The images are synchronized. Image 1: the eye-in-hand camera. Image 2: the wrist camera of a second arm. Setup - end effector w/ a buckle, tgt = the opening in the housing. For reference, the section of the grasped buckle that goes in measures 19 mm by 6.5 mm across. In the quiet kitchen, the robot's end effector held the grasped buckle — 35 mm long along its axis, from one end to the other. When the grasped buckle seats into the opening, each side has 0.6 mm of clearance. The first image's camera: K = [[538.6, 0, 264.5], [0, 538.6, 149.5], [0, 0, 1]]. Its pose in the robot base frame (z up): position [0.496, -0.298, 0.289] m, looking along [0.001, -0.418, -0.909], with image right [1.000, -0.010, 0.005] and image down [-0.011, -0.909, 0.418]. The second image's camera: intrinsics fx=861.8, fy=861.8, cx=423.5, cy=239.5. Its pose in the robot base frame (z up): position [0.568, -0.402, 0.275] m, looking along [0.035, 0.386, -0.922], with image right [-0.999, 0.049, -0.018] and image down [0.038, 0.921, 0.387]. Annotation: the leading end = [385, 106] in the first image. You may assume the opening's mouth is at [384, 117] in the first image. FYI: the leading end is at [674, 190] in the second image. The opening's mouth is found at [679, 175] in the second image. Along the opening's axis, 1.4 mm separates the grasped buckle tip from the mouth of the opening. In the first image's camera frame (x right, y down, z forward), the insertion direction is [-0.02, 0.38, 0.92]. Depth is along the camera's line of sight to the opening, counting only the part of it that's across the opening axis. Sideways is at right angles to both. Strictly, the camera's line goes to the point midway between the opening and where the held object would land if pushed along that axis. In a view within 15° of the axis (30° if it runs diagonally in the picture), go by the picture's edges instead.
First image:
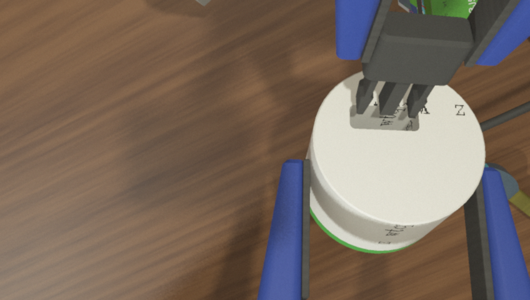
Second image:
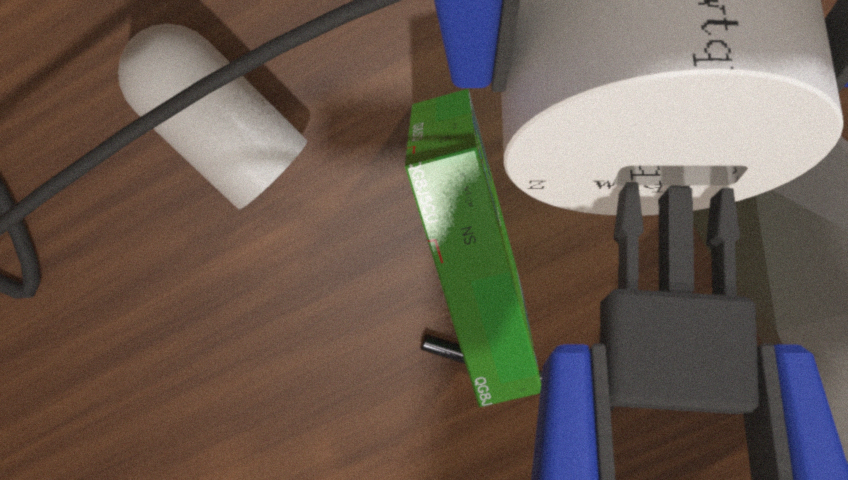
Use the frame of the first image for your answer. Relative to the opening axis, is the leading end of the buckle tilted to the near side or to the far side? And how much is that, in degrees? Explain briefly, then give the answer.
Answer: If it were straight, the buckle would be seen about 30° from end-on
It's seen about 37° from end-on
Its tail end leans 37 - 30 = 7° to the far side, so its leading end points to the near side
Answer: Near side, 7°
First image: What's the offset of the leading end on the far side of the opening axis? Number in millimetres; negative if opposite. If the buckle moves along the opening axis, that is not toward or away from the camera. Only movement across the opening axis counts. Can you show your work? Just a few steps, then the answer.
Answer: The first image: leading end at [385, 106], opening at [384, 117]
The second image: leading end at [674, 190], opening at [679, 175]
Let g be the gap along the axis, d the offset away from the first image's camera, and s the offset to the right in the first image
s ≈ -1.2 mm
In the first image it looks 3.0 mm out along the axis: 0.49 g + 0.87 d + 0.01 s = 3.0
In the second image it looks 2.4 mm out along the axis: 0.92 g + 0.28 d - 0.27 s = 2.4
Solving: g = 1.5 mm, d = 2.6 mm
Answer: 2.6
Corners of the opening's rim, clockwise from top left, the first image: [349, 104], [417, 107], [419, 131], [349, 128]
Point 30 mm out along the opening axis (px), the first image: [412, 63]
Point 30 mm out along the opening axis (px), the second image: [699, 359]
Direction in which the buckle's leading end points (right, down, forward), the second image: [0.06, -0.97, 0.25]
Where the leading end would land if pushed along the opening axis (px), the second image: [674, 183]
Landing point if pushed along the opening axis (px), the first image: [383, 109]
